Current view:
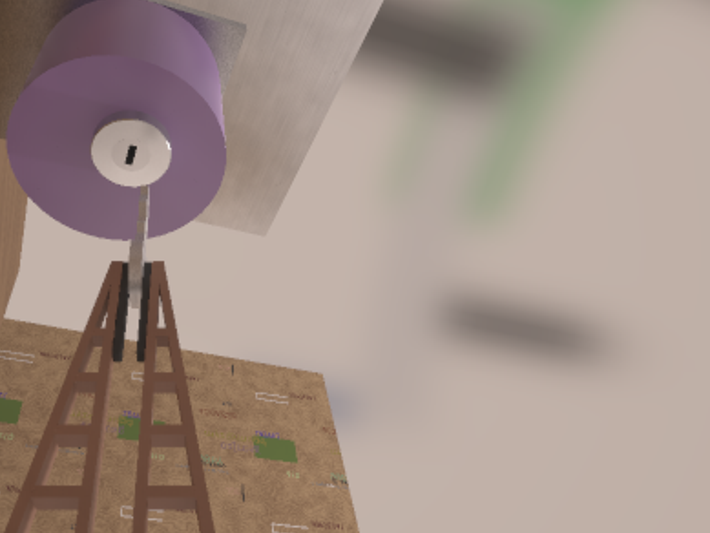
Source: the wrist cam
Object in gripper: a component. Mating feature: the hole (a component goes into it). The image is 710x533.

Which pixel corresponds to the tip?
[145, 187]
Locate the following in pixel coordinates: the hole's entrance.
[130, 155]
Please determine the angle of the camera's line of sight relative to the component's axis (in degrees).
37.6°
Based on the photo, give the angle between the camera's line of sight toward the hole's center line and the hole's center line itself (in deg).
34.1°
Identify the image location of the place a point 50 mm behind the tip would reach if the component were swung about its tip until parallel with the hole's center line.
[134, 293]
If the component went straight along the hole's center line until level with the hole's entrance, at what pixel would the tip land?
[148, 160]
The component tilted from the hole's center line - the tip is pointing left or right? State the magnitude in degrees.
Left, 0.6°
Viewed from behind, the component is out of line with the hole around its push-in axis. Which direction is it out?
Counterclockwise
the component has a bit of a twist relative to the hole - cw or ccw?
ccw
